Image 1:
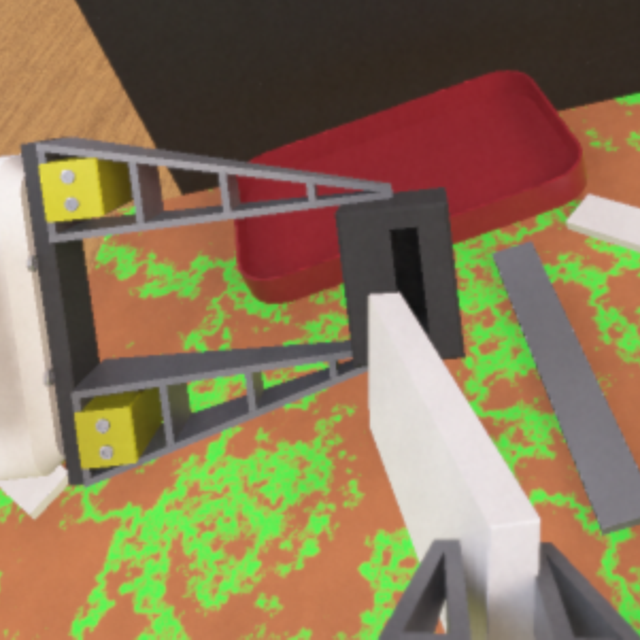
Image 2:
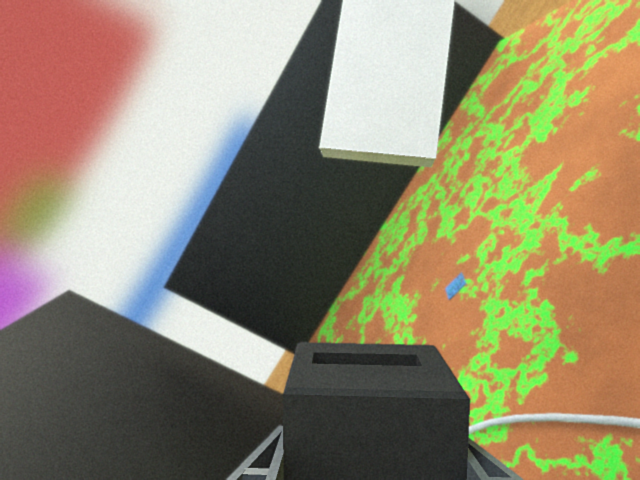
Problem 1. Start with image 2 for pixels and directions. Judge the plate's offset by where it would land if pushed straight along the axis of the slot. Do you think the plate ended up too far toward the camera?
Yes
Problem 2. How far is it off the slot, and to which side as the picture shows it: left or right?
2 mm to the right
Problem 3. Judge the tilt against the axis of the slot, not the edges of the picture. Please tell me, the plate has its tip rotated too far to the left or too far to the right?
Too far to the left.
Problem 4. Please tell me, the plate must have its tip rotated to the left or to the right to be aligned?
To the right.
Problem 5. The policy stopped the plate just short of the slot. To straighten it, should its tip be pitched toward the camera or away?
Its tip should be pitched away from the camera.
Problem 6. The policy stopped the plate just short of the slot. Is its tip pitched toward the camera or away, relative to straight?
Its tip is pitched toward the camera.
